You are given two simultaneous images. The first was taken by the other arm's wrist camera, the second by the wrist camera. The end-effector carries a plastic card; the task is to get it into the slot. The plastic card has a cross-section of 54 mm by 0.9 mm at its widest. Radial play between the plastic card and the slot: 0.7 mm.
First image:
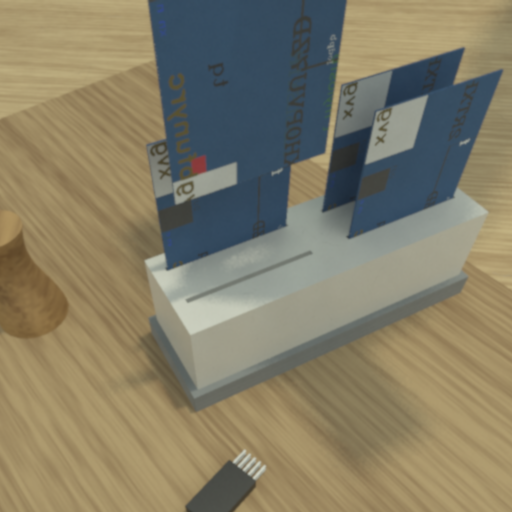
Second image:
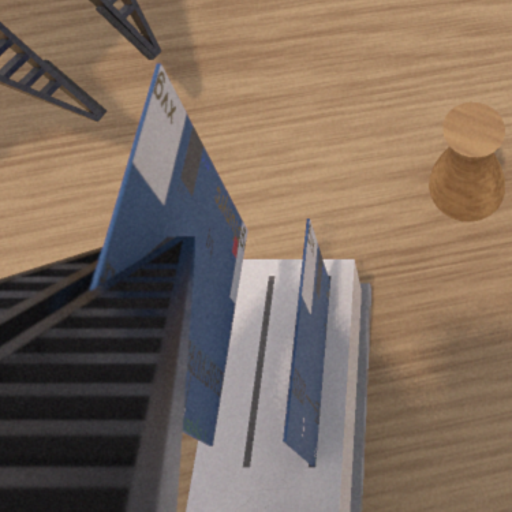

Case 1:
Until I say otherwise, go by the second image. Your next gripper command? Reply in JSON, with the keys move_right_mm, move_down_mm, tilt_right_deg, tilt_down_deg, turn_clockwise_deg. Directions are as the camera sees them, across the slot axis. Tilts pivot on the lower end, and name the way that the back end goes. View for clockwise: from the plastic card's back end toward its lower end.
{"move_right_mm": 0.0, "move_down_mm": 0.0, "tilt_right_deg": 0, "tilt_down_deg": 0, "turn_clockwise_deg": 0}
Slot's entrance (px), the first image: (251, 275)
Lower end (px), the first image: (252, 177)
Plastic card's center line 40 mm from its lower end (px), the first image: (255, 36)
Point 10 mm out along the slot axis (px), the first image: (251, 256)
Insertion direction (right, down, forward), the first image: [0.03, 0.55, 0.83]
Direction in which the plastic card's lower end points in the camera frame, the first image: [0.03, 0.56, 0.83]
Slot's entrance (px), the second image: (260, 364)
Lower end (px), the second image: (230, 328)
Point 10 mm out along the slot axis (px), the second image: (254, 356)
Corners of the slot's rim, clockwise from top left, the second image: (268, 276), (275, 276), (250, 467), (242, 467)
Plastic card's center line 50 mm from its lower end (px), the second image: (179, 265)
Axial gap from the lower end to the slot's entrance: 42.6 mm
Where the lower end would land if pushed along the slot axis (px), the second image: (259, 364)
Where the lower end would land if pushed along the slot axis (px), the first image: (251, 275)

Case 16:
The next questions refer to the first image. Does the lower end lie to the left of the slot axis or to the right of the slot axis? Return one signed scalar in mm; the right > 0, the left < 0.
0.1

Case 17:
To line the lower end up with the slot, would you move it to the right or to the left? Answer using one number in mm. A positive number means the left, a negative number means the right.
0.1
